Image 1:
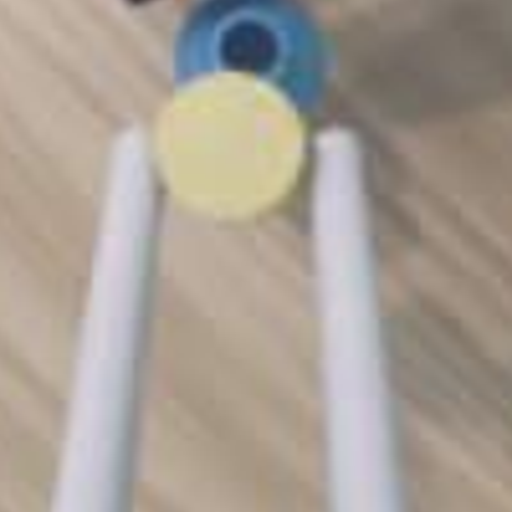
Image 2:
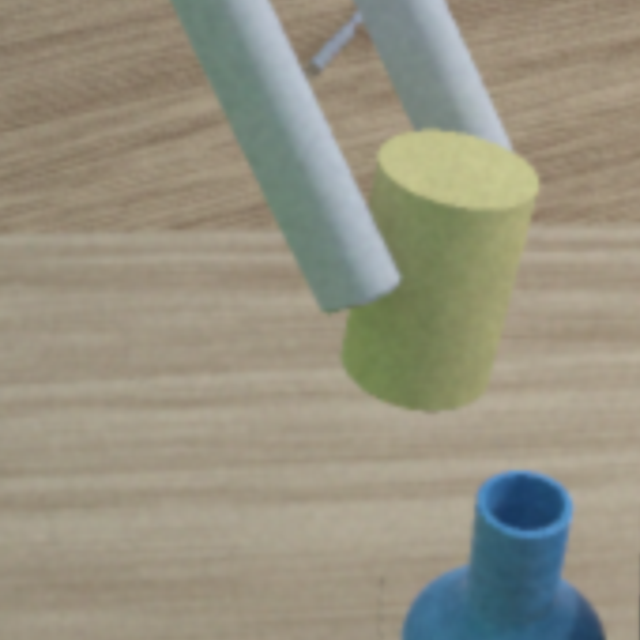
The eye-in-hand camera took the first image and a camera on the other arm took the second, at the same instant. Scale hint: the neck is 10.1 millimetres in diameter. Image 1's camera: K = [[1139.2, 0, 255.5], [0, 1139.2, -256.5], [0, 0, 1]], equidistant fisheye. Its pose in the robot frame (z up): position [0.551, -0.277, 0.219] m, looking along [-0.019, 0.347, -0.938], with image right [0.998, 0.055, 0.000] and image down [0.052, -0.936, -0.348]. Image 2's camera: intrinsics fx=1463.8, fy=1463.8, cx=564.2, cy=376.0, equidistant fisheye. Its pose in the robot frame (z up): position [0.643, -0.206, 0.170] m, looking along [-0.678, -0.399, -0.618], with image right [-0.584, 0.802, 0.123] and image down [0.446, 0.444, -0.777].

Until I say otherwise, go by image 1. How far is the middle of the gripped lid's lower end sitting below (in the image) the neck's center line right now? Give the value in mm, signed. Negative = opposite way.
14.3

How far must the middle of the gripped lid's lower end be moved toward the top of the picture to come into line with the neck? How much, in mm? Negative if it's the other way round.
14.3
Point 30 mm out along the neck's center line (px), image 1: (247, 23)
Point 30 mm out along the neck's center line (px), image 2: (560, 261)
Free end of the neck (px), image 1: (249, 48)
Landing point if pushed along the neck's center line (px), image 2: (409, 445)
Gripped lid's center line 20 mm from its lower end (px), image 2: (453, 195)
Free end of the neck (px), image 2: (524, 502)
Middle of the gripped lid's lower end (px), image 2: (415, 367)

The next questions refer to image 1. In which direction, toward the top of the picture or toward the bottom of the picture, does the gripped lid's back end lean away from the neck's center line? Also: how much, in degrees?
Up, 3°

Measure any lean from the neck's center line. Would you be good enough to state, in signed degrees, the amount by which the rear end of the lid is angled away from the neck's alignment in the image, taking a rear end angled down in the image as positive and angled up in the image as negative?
-3°
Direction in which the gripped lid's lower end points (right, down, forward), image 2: [-0.23, 0.81, 0.55]
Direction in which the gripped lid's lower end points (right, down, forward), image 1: [0.12, 0.39, 0.91]

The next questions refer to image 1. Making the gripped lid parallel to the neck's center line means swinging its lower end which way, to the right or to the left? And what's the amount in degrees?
Left, 7°

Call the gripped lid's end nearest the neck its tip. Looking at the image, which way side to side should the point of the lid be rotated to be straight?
Left
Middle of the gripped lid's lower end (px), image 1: (255, 155)
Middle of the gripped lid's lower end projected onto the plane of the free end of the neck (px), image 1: (255, 154)

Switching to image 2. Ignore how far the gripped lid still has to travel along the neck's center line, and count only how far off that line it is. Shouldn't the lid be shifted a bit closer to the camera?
Yes

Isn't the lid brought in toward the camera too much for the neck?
No

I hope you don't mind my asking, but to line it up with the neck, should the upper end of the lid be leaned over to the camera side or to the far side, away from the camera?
Camera side

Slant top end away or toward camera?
toward
